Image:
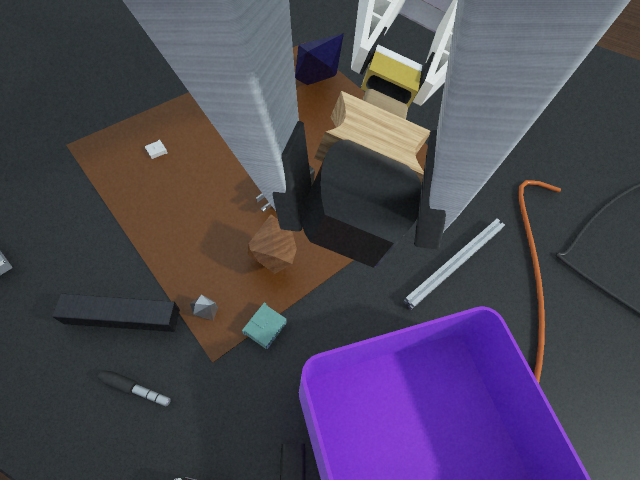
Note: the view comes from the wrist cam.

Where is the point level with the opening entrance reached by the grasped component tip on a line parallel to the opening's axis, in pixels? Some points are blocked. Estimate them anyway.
(389, 87)
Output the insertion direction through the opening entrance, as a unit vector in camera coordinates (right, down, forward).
[0.24, -0.75, 0.62]
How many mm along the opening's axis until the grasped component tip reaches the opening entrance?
11.4 mm
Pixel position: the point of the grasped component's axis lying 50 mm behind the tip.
(365, 184)
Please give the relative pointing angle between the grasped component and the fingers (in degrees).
90°
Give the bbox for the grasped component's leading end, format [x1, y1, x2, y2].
[363, 87, 408, 115]
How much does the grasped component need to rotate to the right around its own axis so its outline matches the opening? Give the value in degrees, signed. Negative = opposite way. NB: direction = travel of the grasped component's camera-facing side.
0
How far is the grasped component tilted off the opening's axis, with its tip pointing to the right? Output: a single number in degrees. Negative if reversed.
0
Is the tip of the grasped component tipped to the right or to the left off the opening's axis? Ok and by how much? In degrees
0°
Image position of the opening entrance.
(388, 90)
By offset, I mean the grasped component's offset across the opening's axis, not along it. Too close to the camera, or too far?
Too close.
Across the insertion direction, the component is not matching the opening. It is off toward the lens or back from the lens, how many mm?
Toward the lens, 1.3 mm.
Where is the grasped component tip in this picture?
(385, 101)
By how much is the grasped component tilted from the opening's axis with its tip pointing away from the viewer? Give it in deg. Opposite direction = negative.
0
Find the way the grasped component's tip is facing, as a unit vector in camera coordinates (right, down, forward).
[0.24, -0.75, 0.62]
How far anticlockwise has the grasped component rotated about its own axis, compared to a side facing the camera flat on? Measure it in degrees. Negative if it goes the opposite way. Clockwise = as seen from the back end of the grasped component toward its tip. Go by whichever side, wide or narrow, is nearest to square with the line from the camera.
-13
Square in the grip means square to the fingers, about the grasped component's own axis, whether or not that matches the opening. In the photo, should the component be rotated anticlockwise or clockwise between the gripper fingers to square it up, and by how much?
It should be rotated 23° anticlockwise between the fingers.
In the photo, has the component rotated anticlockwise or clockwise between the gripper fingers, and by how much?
It has rotated 23° clockwise between the fingers.
